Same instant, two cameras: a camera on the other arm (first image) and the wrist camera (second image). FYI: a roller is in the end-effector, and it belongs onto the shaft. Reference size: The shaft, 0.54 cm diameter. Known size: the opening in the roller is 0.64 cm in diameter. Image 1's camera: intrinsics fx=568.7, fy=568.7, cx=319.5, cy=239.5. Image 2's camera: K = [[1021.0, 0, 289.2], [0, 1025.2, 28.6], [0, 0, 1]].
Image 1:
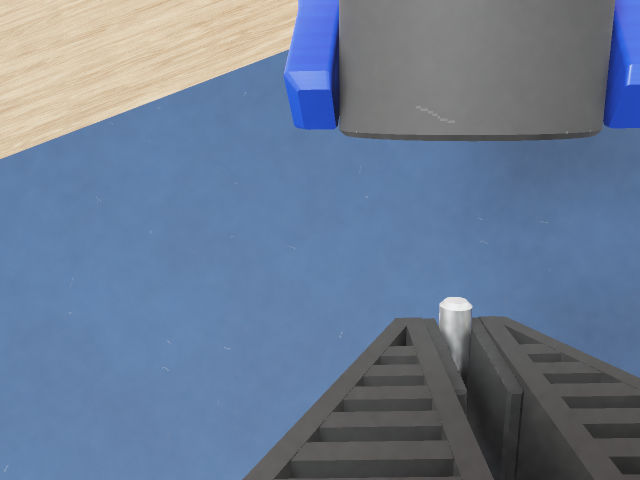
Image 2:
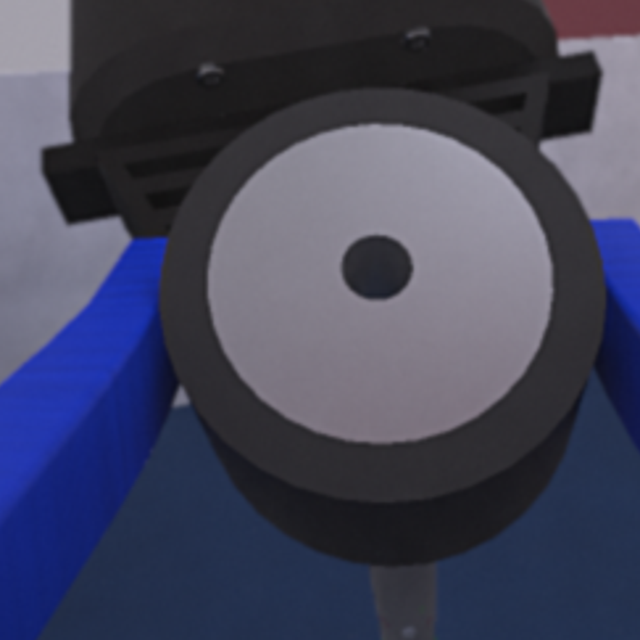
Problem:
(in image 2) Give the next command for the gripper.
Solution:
It's lined up and straight, so guide it straight on.
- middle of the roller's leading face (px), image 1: [463, 133]
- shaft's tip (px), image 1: [456, 300]
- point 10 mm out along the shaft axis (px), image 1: [458, 242]
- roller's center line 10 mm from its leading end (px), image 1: [466, 67]
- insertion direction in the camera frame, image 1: [0.01, 0.97, 0.23]
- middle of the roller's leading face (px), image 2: [385, 361]
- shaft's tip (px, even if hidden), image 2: [392, 448]
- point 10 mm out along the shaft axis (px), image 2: [390, 420]
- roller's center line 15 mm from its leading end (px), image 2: [379, 299]
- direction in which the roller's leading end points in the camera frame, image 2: [0.10, 0.64, 0.76]
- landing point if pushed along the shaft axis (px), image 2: [392, 448]
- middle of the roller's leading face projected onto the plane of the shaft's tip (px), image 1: [456, 300]
